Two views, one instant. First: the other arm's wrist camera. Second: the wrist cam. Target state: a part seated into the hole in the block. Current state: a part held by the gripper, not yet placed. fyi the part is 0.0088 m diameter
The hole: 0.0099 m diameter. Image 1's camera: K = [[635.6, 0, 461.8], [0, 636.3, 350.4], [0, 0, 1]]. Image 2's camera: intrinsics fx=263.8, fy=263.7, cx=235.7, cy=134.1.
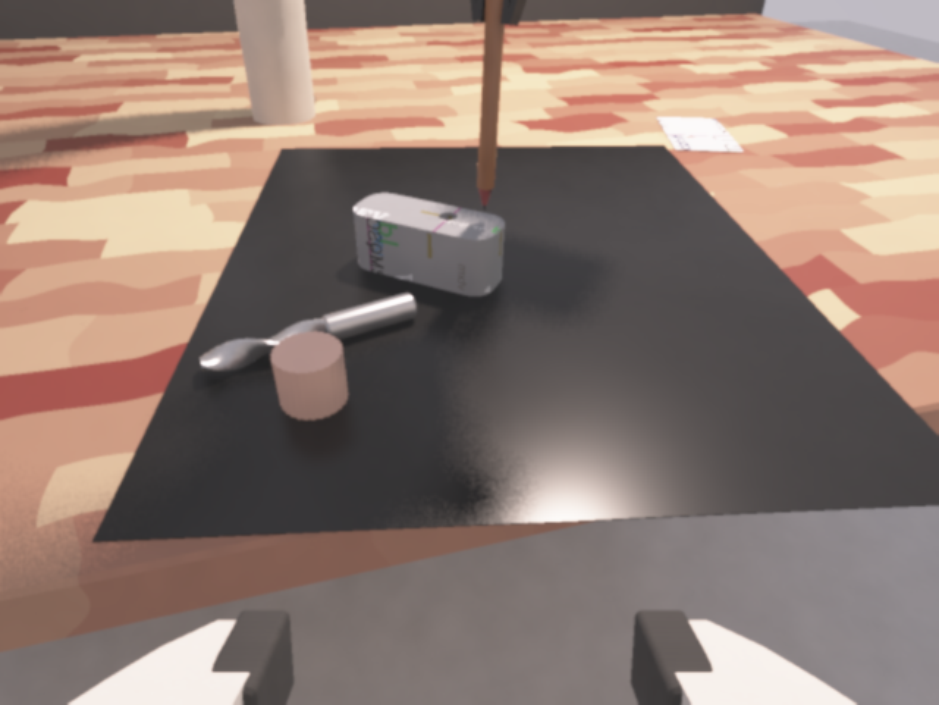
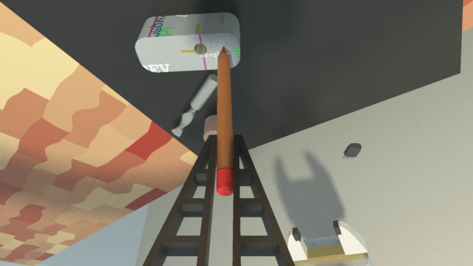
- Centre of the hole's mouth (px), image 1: (448, 216)
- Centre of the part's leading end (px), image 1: (484, 210)
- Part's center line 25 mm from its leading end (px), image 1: (486, 163)
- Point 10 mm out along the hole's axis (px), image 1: (448, 198)
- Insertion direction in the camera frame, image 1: [-0.01, 0.80, 0.60]
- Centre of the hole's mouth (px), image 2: (200, 49)
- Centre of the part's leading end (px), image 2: (223, 47)
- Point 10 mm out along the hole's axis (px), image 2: (199, 56)
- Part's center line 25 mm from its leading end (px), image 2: (223, 68)
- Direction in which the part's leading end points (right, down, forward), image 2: [-0.04, -0.79, 0.61]
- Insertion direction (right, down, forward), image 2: [0.00, -0.77, 0.64]
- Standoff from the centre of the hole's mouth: 5 mm
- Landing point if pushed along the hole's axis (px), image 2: (223, 43)
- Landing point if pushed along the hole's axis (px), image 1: (483, 219)
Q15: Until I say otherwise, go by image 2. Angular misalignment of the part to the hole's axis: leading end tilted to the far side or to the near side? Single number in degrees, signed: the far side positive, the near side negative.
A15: -2
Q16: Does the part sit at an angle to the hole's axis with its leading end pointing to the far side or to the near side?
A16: Near side
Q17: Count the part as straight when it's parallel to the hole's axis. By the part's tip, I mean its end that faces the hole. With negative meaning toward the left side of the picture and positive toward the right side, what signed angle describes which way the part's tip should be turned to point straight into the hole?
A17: +2°
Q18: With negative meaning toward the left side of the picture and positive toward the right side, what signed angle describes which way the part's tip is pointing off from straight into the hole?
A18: -2°
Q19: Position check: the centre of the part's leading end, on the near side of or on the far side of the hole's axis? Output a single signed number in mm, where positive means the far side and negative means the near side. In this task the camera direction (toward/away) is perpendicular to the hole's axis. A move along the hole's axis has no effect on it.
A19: -8
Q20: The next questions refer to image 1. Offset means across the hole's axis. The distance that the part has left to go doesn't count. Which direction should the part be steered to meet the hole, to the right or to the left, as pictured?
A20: It should be steered to the left.
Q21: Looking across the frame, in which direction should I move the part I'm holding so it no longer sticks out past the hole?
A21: To the left.
